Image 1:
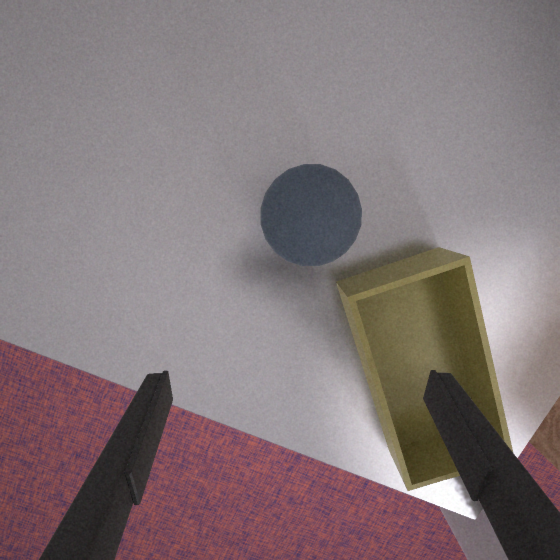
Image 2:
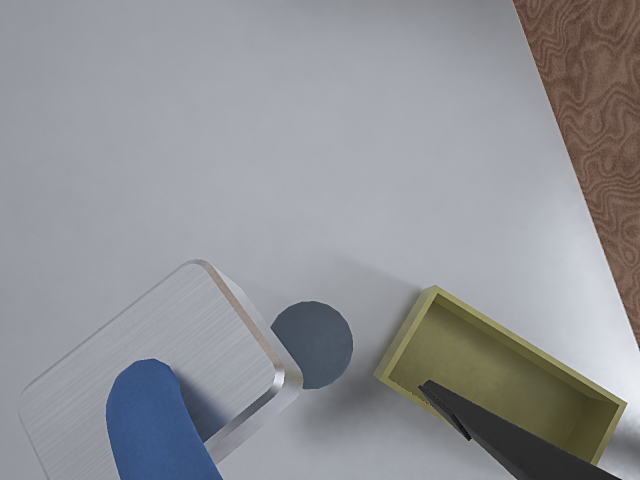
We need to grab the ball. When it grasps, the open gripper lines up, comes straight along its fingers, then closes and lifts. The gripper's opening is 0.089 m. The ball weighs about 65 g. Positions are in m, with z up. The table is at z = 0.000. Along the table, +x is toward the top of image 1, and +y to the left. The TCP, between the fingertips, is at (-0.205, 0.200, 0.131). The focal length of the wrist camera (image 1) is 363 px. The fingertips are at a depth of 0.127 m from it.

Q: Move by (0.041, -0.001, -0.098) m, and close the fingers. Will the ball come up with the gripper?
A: Yes
